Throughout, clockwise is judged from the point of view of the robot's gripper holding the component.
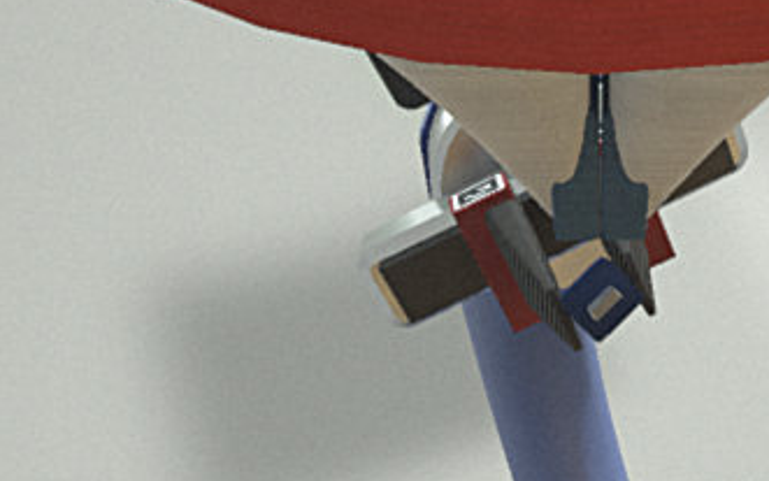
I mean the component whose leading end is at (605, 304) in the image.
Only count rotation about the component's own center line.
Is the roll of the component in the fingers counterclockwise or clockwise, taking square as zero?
Clockwise
